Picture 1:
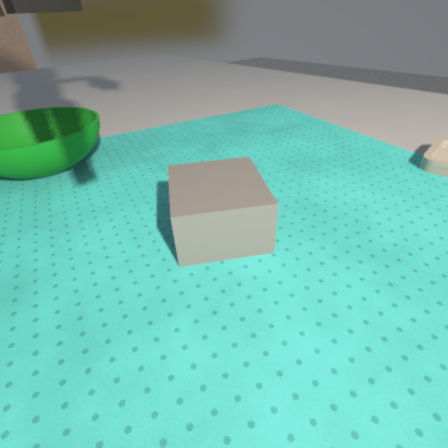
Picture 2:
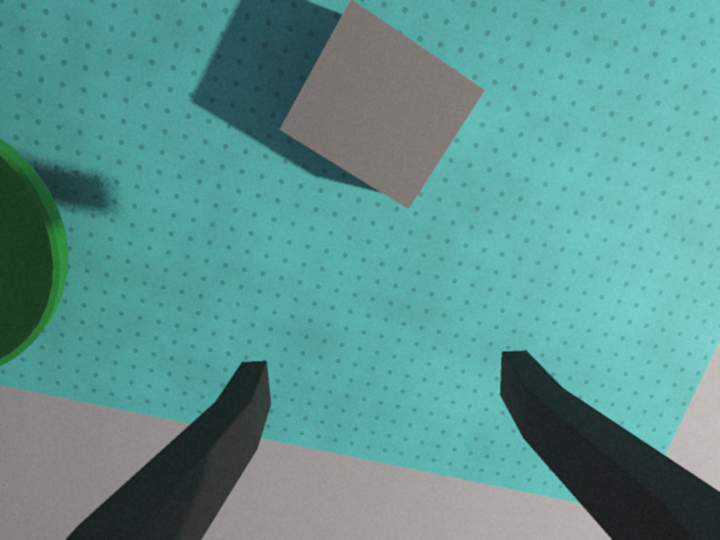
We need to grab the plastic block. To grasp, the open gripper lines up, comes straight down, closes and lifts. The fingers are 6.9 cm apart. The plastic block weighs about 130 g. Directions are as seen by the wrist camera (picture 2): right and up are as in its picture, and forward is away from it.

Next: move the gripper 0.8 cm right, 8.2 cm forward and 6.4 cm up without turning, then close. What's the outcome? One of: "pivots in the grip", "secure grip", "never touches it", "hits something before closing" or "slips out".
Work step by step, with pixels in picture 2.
Open fingertips: [318, 203] and [467, 197]
Their height above the table: 2.8 cm
Way in: clear.
The fingers overlap it by 0.8 cm from their tips.
They meet a corner or a slope.
That's too steep for friction to hold.
Answer: slips out
